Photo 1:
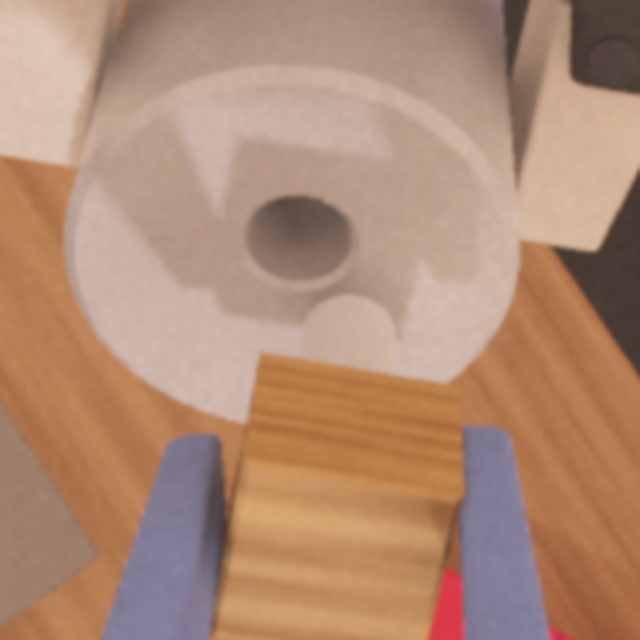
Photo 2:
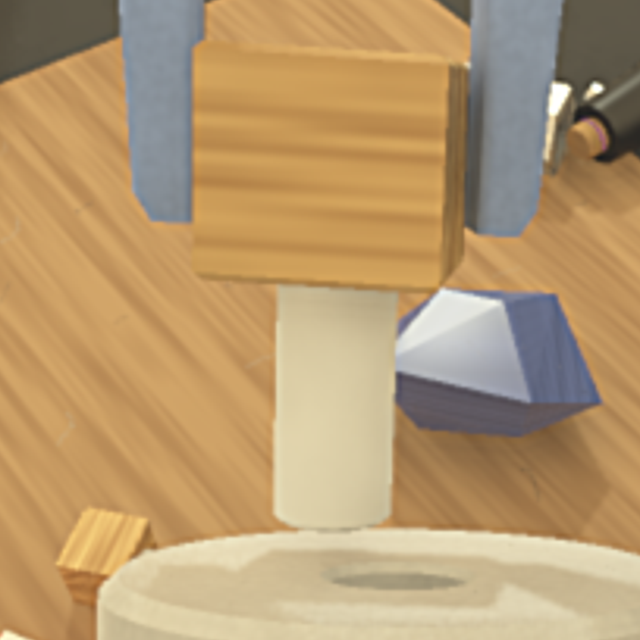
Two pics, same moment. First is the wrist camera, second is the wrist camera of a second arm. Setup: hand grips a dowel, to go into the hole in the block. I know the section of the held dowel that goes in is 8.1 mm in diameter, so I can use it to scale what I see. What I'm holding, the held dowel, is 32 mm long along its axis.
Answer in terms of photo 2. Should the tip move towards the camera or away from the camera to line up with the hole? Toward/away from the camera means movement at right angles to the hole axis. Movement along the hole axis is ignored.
Towards
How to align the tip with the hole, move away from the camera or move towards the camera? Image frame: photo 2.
Towards
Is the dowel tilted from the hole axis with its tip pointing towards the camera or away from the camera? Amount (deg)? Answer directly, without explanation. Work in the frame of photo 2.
9° away
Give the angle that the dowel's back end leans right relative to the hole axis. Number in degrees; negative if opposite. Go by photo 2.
0
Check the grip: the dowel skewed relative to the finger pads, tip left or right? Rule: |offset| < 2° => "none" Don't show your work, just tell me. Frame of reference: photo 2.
none
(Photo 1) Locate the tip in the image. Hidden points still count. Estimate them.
(349, 333)
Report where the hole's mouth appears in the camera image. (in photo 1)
(298, 243)
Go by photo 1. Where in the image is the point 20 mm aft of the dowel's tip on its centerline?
(340, 470)
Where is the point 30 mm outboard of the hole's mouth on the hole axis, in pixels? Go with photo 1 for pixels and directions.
(272, 501)
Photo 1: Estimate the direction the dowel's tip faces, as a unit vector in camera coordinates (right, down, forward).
[-0.03, -0.35, 0.94]
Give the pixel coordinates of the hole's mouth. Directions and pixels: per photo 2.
(399, 575)
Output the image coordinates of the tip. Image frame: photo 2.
(332, 516)
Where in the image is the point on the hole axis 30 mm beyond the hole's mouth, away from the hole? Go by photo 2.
(413, 118)
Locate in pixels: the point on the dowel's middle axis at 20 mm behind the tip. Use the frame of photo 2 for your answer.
(339, 233)
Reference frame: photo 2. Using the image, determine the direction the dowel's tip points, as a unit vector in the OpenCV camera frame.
[-0.06, 0.98, 0.21]
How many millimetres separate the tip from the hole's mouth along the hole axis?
3 mm
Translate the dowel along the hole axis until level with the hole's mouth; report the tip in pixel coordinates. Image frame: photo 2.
(331, 556)
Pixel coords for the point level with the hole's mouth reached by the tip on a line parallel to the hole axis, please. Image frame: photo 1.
(350, 312)
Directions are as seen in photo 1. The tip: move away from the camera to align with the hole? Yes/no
No
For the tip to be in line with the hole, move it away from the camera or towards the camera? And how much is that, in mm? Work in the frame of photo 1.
7 mm towards
